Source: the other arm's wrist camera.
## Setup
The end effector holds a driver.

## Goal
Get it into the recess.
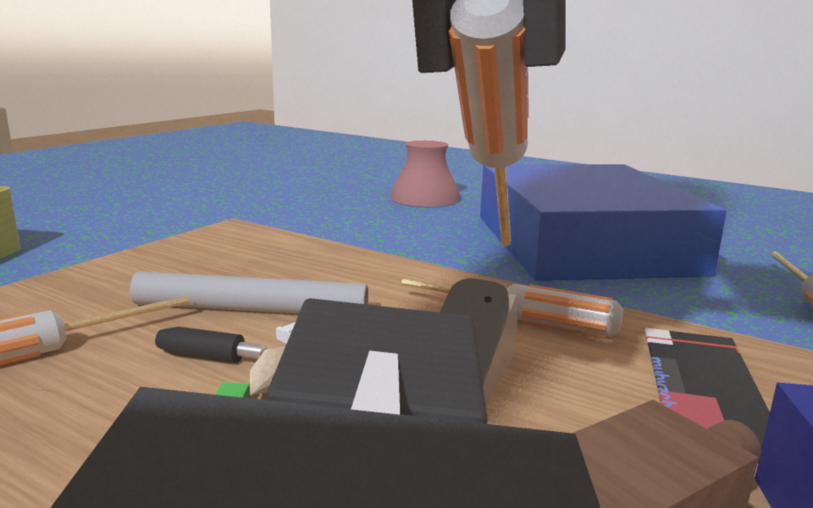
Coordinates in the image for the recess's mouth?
(487, 299)
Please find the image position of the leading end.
(506, 242)
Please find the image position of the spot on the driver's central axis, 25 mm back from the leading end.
(502, 201)
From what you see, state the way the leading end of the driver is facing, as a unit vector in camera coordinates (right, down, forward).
[0.17, 0.47, 0.87]
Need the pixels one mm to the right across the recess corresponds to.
2.7
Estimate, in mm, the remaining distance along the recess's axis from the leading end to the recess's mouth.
29 mm
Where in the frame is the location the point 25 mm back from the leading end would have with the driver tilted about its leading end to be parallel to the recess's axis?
(503, 181)
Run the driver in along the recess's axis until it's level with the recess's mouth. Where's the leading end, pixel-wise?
(509, 302)
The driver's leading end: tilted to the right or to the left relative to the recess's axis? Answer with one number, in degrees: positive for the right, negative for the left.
1
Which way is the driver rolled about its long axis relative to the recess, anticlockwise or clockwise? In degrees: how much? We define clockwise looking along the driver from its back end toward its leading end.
Unclear from this view: somewhere between 20° clockwise and 17° anticlockwise. A closer look or another angle would help.
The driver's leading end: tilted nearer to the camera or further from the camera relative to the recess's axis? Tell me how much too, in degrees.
19° further
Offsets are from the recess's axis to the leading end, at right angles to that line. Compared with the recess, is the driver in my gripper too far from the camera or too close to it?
It's too close to the camera.
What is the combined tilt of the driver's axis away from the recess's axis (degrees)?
19
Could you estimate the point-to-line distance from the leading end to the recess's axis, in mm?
8
